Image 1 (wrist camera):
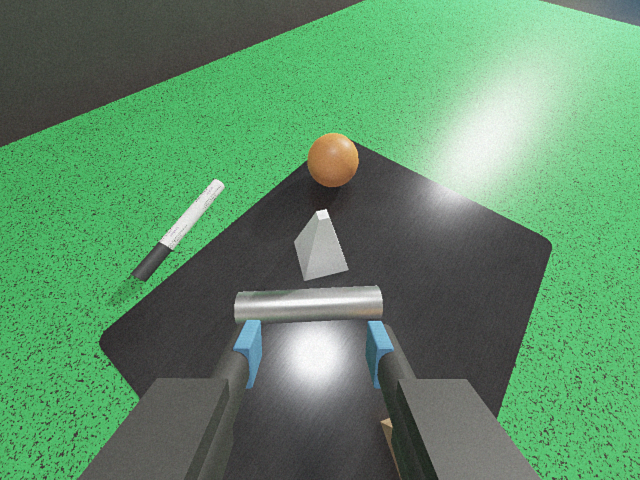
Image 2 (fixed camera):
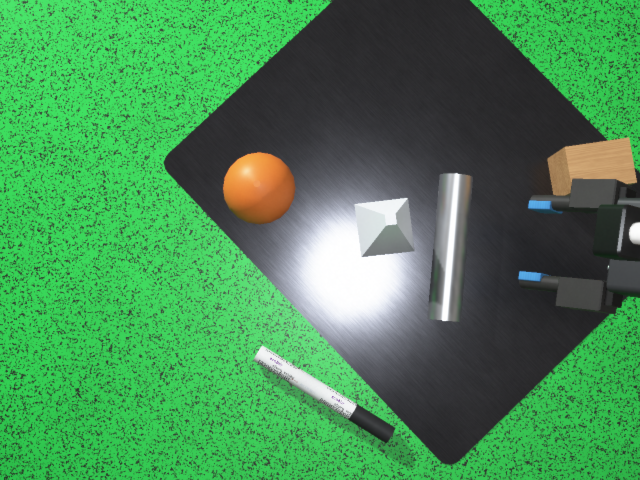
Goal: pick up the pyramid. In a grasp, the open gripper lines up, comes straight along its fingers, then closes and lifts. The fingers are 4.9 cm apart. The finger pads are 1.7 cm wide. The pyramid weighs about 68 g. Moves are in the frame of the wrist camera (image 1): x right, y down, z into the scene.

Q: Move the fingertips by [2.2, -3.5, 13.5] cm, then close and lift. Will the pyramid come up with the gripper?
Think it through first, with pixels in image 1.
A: Open fingertips: [314, 250] and [363, 251]
Their height above the table: 2.7 cm
Way in: a finger hits the pyramid at [312, 247].
Answer: No
